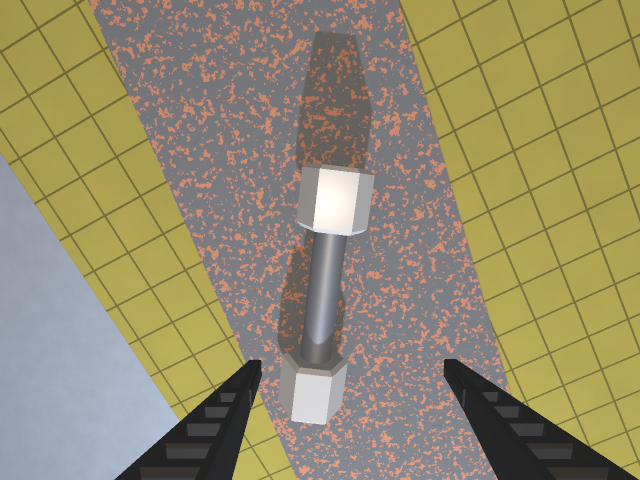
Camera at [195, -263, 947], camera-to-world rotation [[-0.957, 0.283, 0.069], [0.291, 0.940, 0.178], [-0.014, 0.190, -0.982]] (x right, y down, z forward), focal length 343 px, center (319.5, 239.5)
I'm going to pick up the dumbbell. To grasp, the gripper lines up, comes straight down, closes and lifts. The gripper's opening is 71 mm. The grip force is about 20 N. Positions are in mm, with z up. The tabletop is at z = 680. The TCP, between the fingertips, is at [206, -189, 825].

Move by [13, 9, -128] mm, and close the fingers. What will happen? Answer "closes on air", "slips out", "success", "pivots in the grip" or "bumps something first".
success
